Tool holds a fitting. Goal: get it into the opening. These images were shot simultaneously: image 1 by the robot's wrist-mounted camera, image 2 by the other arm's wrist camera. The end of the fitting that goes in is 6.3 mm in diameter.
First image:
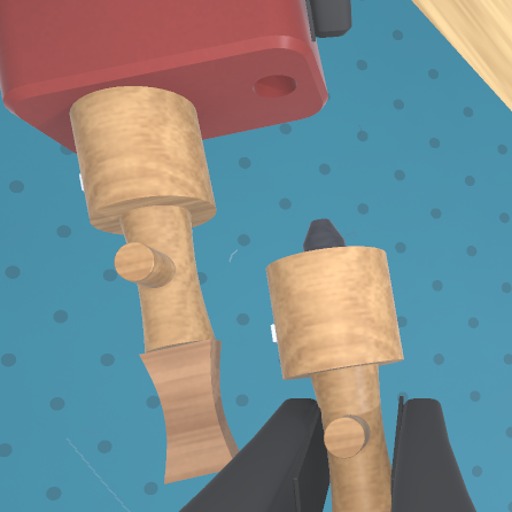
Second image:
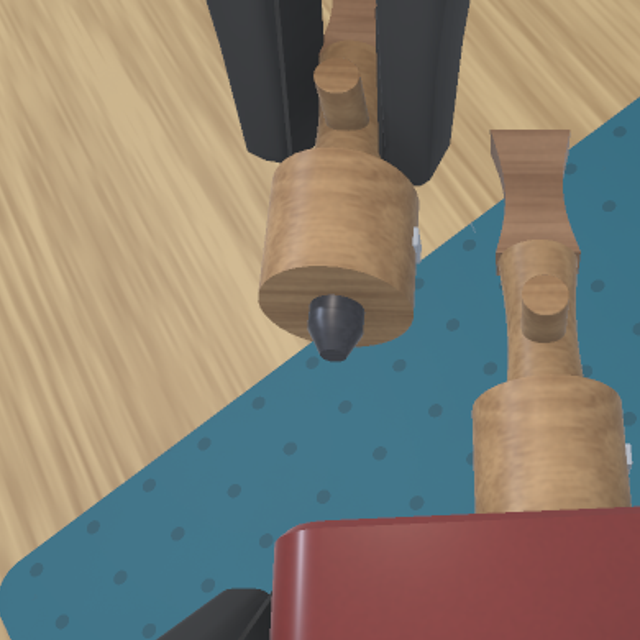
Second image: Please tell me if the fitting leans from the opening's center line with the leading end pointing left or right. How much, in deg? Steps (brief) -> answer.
Leading end at x=333, y=355
50 mm back along its center line: x=361, y=30
If it were straight, that would be at x=342, y=30
The difference has a component of 18.8 px right
At about 7.72 px/mm, that's 18.8 / 7.72 = 2.4 mm
Its tail end leans asin(2.4 / 50) = 3° that way, so its leading end points left
Answer: Left, 3°
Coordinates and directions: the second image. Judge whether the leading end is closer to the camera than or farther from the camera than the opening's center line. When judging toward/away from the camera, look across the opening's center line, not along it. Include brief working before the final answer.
The second image: leading end at x=333, y=355, opening at x=357, y=549
The first image: leading end at x=320, y=221, opening at x=275, y=86
Let g be the gap along the axis, d the offset away from the second image's camera, and s the offset to the right in the second image
s ≈ -3.1 mm
In the second image it looks 22.5 mm out along the axis: 0.96 g - 0.29 d = 22.5
In the first image it looks 19.1 mm out along the axis: 0.89 g + 0.44 d + 0.15 s = 19.1
Solving: g = 22.9 mm, d = -1.8 mm
Answer: Closer
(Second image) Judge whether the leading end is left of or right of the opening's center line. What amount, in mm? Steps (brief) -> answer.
Leading end at x=333, y=355, opening at x=357, y=549
Gap along the axis ≈ 23.0 mm
Pushed straight in, it lands at x=327, y=545
Its miss has a component of 29.7 px left
Scale that way ≈ 9.57 px/mm
Offset = 29.7 / 9.57 = 3.1 mm
Answer: Left, 3.1 mm
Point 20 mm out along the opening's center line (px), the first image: x=301, y=210
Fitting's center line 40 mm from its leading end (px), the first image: x=363, y=488
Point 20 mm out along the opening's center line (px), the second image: x=360, y=386
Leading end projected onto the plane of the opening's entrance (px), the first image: x=289, y=76
